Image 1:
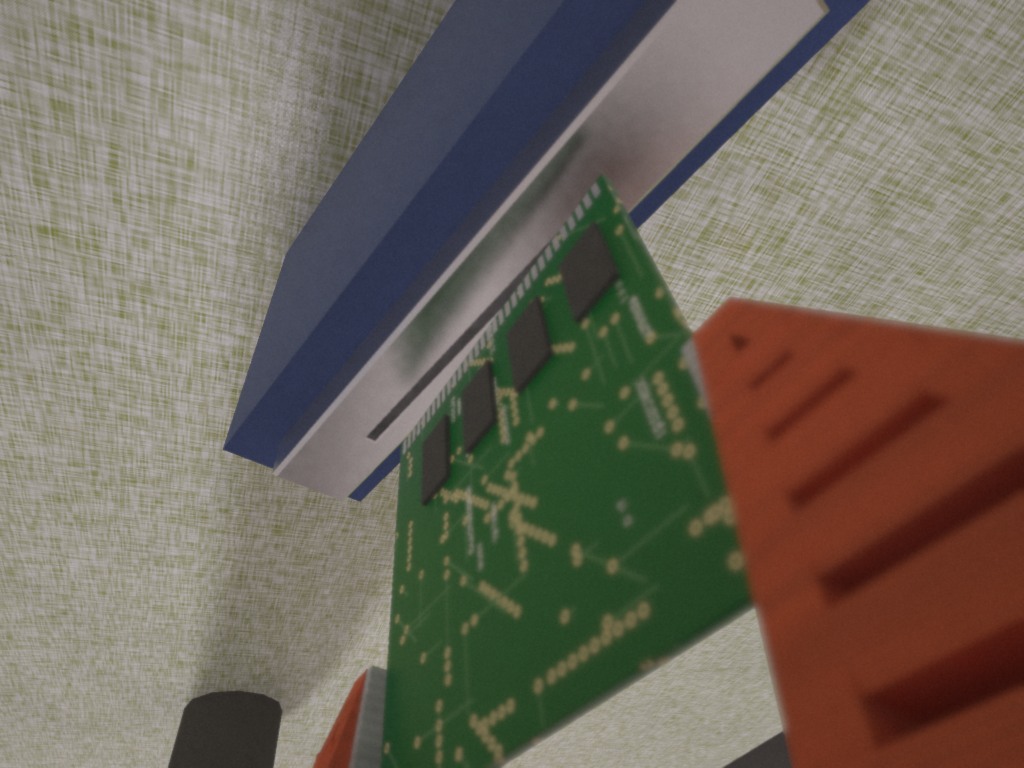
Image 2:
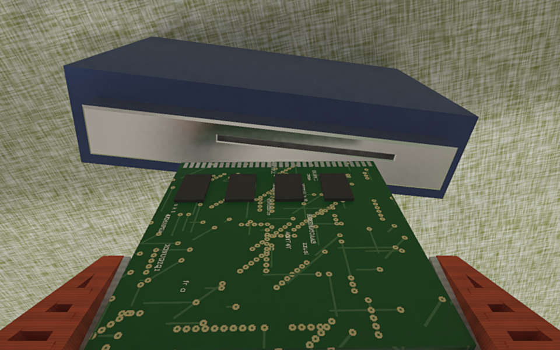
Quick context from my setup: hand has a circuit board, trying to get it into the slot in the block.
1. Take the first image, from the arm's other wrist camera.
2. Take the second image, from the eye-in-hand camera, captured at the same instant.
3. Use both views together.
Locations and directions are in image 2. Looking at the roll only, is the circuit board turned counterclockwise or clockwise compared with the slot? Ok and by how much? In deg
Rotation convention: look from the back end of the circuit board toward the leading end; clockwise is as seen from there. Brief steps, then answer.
Across its leading end, its midline runs from (185, 164) to (369, 162)
Matched to the slot, that would run from (184, 153) to (367, 172)
So it's rolled about 7° counterclockwise
Answer: Counterclockwise, 7 degrees

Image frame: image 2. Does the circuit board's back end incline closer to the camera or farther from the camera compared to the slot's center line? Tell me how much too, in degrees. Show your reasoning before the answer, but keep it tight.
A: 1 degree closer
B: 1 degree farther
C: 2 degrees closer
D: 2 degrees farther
Leading end at (277, 163)
50 mm back along its center line: (279, 276)
If it were straight, that would be at (280, 271)
The difference has a component of 4.7 px farther from the camera
At about 3.46 px/mm, that's 4.7 / 3.46 = 1.4 mm
Its back end leans asin(1.4 / 50) = 2° that way, so its leading end points closer to the camera
Answer: D

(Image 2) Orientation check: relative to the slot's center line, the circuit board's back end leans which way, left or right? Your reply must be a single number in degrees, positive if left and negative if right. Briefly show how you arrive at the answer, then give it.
Leading end at (277, 163)
50 mm back along its center line: (279, 276)
If it were straight, that would be at (280, 271)
The difference has a component of 1.5 px left
At about 4.73 px/mm, that's 1.5 / 4.73 = 0.3 mm
Its back end leans asin(0.3 / 50) = 0° that way
Answer: 0
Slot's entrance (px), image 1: (460, 345)
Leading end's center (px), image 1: (488, 332)
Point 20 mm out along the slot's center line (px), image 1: (466, 415)
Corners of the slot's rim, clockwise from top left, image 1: (569, 221), (578, 229), (376, 440), (367, 437)
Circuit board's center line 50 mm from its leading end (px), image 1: (516, 586)
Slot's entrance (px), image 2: (307, 148)
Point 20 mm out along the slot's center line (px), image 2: (313, 174)
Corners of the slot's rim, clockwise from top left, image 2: (219, 135), (393, 155), (392, 160), (218, 141)
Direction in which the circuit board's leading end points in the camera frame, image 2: [-0.01, -0.51, 0.86]
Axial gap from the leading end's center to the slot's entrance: 9.6 mm
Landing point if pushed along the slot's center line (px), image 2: (277, 151)
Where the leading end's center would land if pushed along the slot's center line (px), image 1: (484, 301)
